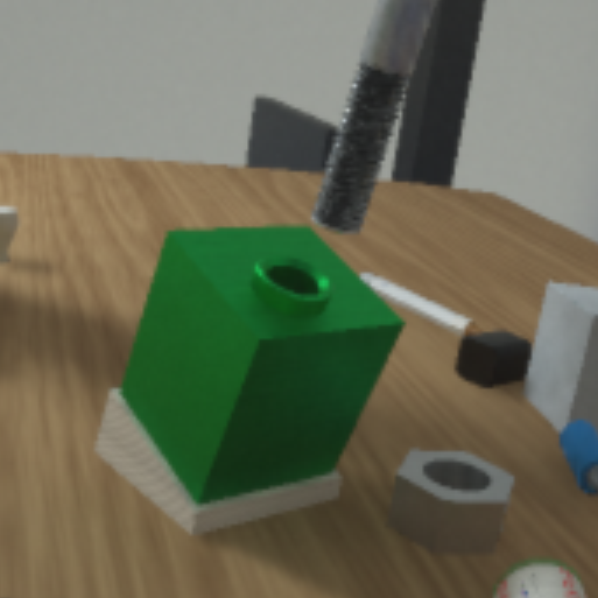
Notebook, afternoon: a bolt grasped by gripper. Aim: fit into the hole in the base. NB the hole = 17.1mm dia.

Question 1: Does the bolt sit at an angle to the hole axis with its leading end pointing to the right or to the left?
Right
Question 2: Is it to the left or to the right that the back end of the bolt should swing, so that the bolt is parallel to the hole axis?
Right
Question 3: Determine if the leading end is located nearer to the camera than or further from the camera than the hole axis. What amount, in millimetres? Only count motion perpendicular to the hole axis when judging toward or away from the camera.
Can't tell exactly from this view: somewhere between 0.0 mm and 10.0 mm further. I'd look again from closer, or from another side.
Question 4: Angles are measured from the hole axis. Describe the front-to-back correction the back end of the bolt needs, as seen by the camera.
Leaning toward the camera
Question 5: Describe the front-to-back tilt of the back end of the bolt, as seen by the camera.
Leaning away from the camera
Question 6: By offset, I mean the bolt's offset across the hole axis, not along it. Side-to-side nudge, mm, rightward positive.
-5.1 mm
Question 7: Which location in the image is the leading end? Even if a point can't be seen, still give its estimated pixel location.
(335, 224)
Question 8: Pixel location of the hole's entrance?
(296, 275)
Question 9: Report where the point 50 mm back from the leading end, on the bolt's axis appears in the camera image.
(385, 66)
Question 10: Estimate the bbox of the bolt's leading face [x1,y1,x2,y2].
[312, 214, 359, 235]
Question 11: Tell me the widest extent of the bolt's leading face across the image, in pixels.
49 px
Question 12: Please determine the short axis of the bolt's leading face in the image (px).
16 px
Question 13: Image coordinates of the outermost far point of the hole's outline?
(301, 263)
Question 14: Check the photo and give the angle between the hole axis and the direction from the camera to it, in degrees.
62°
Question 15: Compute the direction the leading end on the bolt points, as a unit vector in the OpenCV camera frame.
[-0.29, 0.80, 0.52]
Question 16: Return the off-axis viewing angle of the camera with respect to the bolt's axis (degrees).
71°
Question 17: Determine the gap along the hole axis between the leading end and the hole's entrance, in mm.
19.4 mm
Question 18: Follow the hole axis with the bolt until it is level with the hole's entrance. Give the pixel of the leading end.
(313, 277)
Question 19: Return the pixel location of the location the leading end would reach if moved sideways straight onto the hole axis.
(317, 222)
